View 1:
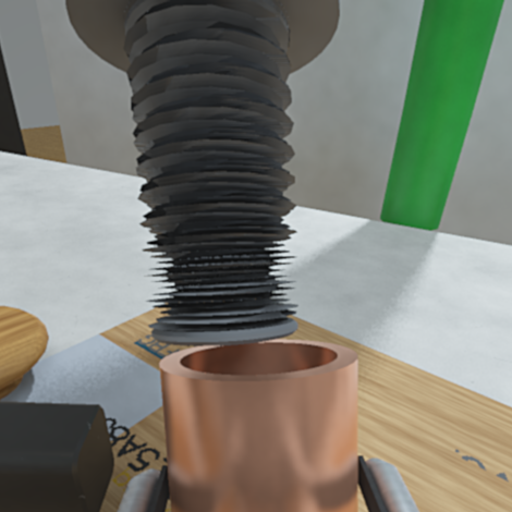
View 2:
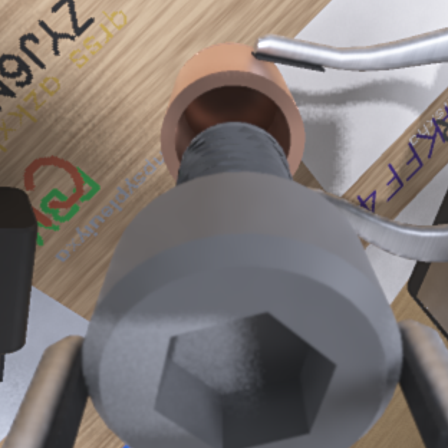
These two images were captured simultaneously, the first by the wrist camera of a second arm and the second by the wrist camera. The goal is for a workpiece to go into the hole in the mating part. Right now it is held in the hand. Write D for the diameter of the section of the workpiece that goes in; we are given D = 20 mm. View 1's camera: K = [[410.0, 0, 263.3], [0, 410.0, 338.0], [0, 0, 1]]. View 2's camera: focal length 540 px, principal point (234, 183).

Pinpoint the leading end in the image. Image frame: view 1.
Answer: (226, 334)
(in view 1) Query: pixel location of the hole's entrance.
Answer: (258, 355)
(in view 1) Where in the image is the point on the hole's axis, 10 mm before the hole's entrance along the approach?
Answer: (255, 282)
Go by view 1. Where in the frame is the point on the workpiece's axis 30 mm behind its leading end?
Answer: (211, 91)
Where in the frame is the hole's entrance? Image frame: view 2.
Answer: (232, 142)
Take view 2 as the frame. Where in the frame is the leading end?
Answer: (233, 171)
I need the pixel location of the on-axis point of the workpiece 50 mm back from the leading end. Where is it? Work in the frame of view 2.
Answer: (242, 372)
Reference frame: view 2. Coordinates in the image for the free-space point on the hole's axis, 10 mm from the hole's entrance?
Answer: (234, 162)
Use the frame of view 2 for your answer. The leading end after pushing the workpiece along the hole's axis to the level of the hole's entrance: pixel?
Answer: (233, 164)
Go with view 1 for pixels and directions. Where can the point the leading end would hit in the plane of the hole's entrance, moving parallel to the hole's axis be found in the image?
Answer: (227, 358)
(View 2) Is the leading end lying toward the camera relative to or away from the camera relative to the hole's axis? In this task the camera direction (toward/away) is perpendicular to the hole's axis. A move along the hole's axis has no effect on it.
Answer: Away
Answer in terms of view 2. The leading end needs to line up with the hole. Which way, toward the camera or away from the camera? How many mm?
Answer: Toward, 4.4 mm
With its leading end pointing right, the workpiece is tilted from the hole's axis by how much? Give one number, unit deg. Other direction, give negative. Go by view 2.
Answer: 0
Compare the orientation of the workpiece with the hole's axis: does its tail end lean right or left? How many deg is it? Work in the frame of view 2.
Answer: 0 deg
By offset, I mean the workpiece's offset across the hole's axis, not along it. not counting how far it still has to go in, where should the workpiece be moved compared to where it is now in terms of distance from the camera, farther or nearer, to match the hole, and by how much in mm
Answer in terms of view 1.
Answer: farther, 0.9 mm
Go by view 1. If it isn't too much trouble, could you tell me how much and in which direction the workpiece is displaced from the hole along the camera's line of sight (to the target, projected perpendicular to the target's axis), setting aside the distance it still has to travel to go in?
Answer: 0.9 mm toward the camera
